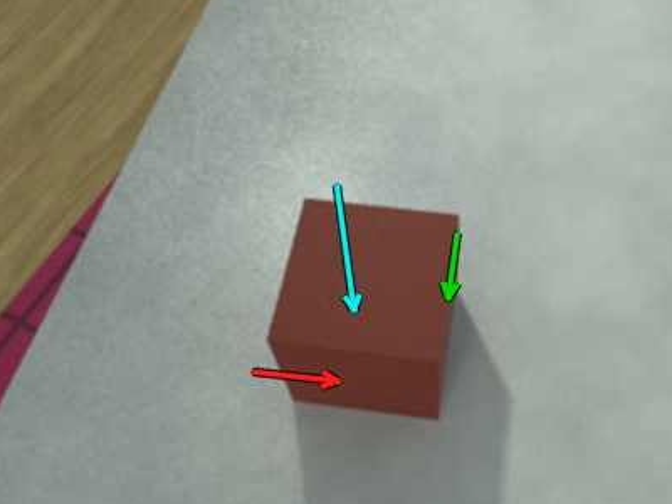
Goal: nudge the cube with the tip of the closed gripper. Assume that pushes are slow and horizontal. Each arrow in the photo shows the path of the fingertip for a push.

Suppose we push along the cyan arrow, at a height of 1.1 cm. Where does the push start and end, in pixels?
From (336, 186) to (354, 310)

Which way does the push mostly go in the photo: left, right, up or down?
down

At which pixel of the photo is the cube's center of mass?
(373, 311)

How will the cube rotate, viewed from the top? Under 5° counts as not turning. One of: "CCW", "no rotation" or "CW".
CCW
